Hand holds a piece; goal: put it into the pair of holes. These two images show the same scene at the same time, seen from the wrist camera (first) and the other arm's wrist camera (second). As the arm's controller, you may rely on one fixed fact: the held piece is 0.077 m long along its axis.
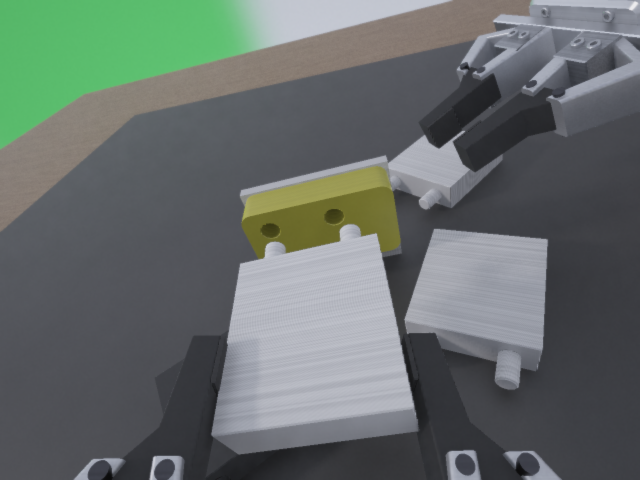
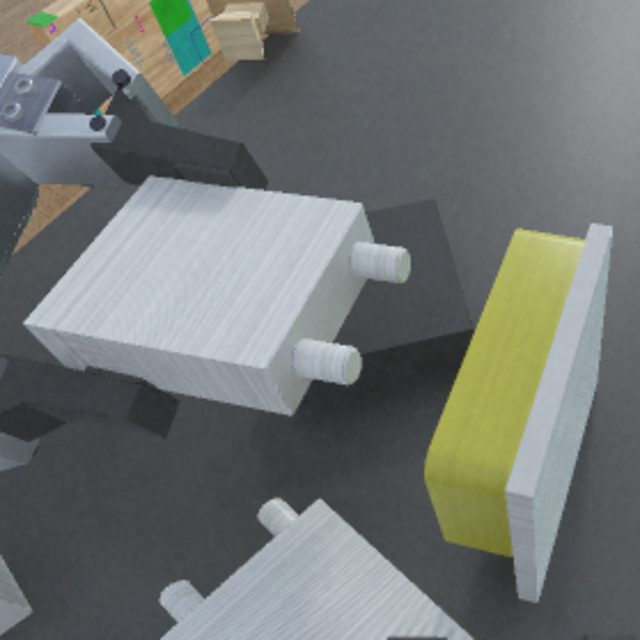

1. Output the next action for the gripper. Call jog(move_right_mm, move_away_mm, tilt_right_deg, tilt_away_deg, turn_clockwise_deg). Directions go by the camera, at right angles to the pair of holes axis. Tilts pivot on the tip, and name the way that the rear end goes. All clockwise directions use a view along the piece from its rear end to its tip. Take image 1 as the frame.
jog(-4.7, 11.5, -1, -2, 1)

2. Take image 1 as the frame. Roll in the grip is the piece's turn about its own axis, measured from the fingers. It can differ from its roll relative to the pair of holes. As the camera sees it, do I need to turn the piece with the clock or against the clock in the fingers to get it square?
with

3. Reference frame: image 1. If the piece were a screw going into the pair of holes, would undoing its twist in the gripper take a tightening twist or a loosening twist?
It would take a tightening twist of 16 degrees.
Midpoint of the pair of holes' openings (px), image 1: (301, 224)
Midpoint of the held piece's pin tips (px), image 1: (312, 239)
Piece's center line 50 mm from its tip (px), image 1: (314, 344)
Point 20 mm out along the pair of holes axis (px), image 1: (301, 251)
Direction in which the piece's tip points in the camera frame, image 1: [-0.03, -0.69, 0.72]
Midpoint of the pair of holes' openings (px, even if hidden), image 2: (490, 334)
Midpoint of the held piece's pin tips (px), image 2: (380, 313)
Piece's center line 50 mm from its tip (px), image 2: (200, 284)
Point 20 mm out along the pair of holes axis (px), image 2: (416, 320)
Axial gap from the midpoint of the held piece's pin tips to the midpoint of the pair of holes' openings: 25 mm
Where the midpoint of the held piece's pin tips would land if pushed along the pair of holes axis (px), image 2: (477, 332)
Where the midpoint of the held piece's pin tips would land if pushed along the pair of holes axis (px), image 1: (311, 205)

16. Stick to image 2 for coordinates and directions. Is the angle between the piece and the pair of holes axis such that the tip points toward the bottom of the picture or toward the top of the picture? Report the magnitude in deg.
Up, 1°
